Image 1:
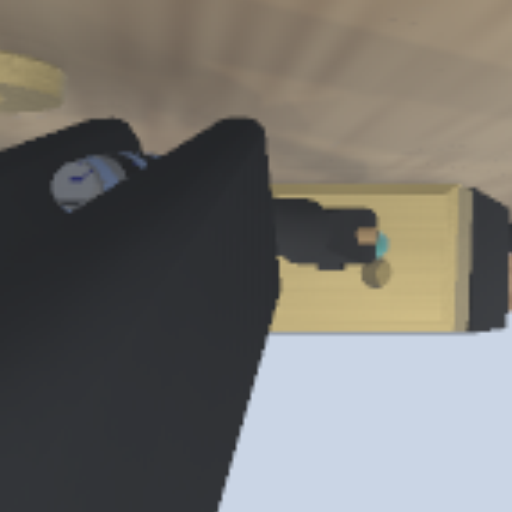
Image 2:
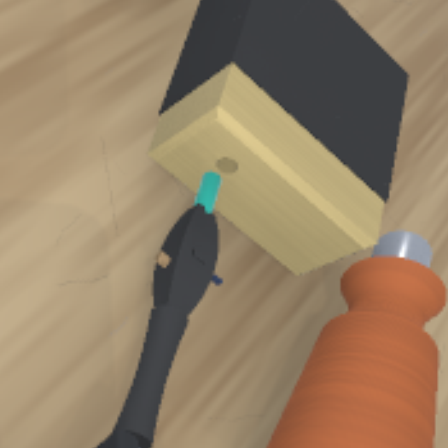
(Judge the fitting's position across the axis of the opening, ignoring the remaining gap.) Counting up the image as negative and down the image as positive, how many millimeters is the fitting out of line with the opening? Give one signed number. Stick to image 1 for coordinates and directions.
-4.0 mm
